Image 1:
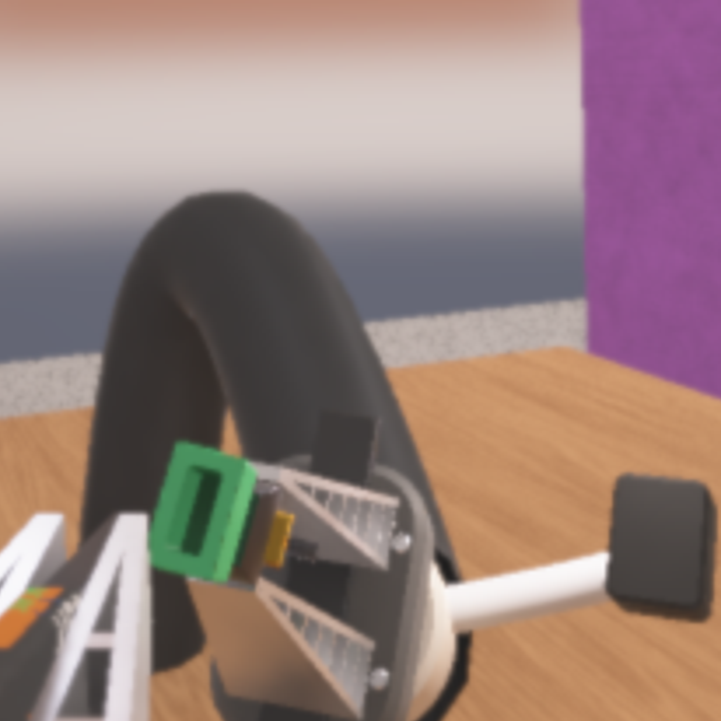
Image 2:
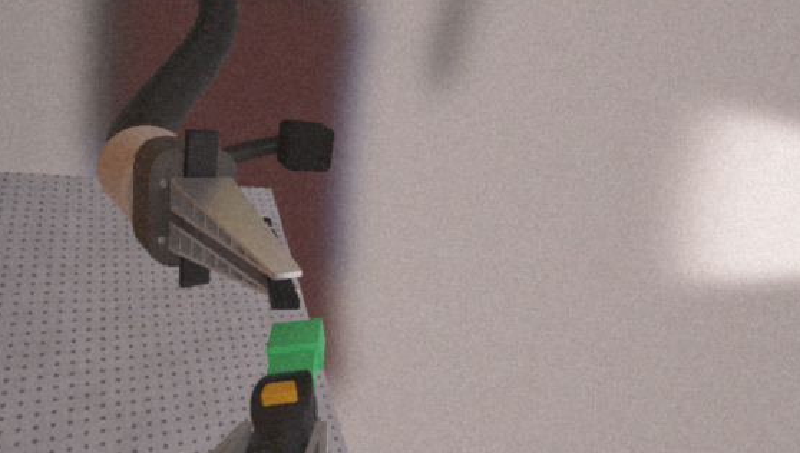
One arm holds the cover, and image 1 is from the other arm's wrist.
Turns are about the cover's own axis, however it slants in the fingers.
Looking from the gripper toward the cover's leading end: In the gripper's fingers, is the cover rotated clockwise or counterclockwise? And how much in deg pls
4 degrees counterclockwise
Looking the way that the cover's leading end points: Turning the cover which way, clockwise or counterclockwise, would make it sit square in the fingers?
Clockwise
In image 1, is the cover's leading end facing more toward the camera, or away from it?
Toward
